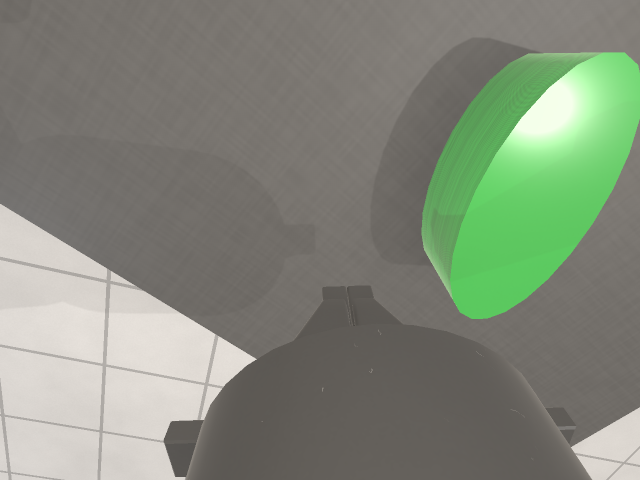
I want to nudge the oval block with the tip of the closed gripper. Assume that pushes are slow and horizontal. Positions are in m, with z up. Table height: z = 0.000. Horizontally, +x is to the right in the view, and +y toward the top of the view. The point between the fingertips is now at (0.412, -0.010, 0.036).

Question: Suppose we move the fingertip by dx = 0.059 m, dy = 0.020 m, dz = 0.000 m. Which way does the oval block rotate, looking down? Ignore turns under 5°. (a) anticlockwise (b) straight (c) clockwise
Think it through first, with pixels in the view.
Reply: The push goes from (346, 293) to (507, 246).
In the view, it goes mostly right.
The center of mass is at (507, 187). Projected to the push's height, it's at (528, 201).
The push's line passes below the center of mass.
Pushing right, below the center of mass, turns it counterclockwise.
Answer: a

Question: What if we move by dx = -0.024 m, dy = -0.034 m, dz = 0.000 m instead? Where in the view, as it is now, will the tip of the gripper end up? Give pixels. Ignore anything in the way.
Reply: (289, 360)

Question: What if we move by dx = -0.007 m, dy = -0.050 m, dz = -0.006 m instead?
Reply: (326, 374)

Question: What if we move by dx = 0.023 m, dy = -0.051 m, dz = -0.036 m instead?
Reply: (380, 334)

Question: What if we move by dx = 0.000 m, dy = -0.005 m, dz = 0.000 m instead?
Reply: (346, 304)

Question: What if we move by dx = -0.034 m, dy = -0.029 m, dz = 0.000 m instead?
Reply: (265, 350)

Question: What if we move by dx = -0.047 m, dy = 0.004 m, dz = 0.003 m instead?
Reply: (222, 289)

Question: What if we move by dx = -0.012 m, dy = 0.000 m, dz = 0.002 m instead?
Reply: (315, 296)
